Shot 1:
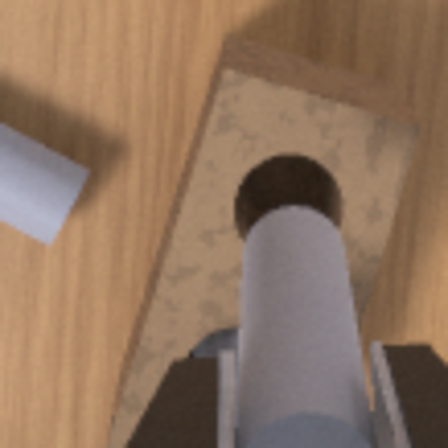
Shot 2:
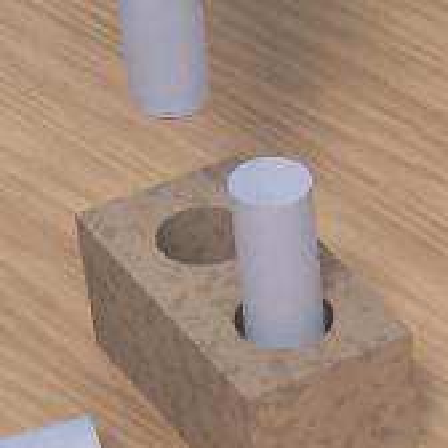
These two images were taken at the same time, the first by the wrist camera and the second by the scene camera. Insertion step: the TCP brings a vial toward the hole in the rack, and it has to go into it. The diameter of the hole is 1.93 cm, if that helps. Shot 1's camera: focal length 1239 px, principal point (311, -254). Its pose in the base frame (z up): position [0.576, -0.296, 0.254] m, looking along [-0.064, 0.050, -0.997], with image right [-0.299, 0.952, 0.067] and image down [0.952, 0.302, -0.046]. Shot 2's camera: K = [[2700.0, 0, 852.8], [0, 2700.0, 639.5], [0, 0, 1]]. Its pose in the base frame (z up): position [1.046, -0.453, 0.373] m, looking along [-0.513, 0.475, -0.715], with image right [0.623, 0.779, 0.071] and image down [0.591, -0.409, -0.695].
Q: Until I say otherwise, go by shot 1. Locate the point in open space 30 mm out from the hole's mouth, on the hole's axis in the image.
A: (298, 274)

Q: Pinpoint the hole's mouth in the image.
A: (288, 209)

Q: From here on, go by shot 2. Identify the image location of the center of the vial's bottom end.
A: (171, 97)

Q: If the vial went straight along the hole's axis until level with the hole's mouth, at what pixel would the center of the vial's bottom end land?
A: (188, 230)

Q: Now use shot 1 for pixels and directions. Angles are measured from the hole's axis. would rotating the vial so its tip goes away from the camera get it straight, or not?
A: yes

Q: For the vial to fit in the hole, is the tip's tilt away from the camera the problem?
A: No

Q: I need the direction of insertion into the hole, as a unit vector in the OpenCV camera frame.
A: [-0.07, 0.05, 1.00]

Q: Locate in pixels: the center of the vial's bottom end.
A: (293, 255)

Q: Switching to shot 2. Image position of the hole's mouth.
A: (204, 235)

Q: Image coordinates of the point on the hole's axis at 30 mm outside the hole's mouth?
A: (188, 110)

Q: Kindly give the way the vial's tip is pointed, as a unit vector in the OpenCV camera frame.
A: [-0.09, 0.66, 0.75]

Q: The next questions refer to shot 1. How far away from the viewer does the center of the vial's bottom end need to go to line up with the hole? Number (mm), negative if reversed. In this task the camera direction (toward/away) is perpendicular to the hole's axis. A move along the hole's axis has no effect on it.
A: 4

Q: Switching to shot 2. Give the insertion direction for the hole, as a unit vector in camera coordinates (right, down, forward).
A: [-0.07, 0.70, 0.72]

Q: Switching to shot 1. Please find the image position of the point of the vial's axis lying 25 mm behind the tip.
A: (298, 333)

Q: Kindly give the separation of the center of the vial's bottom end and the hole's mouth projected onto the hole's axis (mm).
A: 32

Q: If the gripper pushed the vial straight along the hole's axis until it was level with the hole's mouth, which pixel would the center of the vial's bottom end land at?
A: (284, 188)

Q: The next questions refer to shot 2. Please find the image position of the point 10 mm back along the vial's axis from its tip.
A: (165, 54)
